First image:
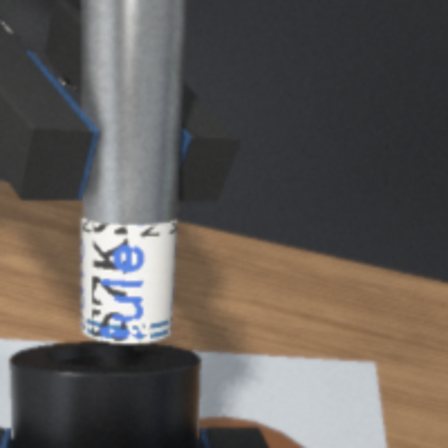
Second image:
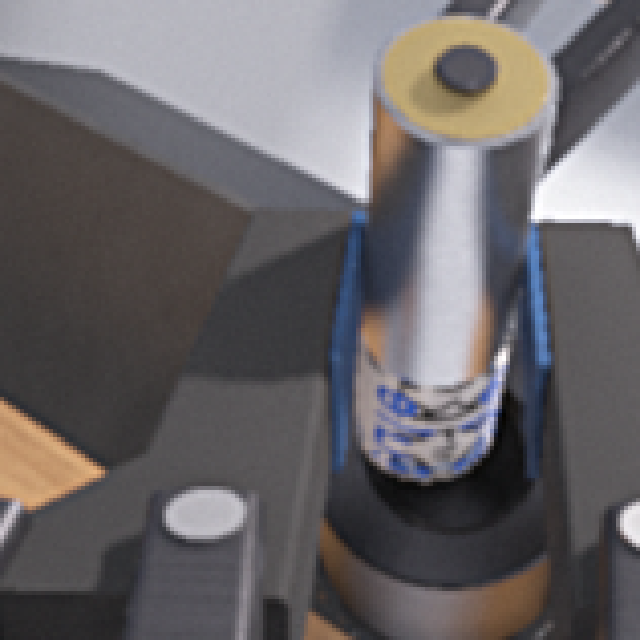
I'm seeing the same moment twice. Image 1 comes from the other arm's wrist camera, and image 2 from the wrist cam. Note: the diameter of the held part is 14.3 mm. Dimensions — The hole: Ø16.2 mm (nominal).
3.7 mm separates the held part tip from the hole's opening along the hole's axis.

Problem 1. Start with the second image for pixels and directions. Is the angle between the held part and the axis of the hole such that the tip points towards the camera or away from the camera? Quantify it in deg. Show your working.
If it were straight, the held part would be seen about 25° from end-on
It's seen about 32° from end-on
Its back end leans 32 - 25 = 7° away from the camera, so its tip points towards the camera
Answer: 7 deg towards

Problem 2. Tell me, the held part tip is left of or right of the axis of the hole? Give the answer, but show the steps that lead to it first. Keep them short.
Tip at (423, 421), hole at (452, 449)
Gap along the axis ≈ 3.7 mm
Pushed straight in, it lands at (423, 436)
Its miss has a component of 29.2 px left
Scale that way ≈ 9.37 px/mm
Offset = 29.2 / 9.37 = 3.1 mm
Answer: left

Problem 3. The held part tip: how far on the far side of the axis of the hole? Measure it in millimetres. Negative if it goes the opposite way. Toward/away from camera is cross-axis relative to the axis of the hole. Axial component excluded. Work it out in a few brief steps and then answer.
The second image: tip at (423, 421), hole at (452, 449)
The first image: tip at (126, 332), hole at (105, 355)
Let g be the gap along the axis, d the offset away from the second image's camera, and s the offset to the right in the second image
s ≈ -3.1 mm
In the second image it looks 2.8 mm out along the axis: 0.4 g + 0.91 d + 0.02 s = 2.8
In the first image it looks 3.7 mm out along the axis: 0.98 g - 0.15 d - 0.08 s = 3.7
Solving: g = 3.8 mm, d = 1.5 mm
Answer: 1.5
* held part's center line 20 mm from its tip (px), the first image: (129, 202)
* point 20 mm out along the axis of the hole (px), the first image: (105, 226)
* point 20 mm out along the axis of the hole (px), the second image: (457, 363)
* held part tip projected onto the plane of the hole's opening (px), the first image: (126, 355)
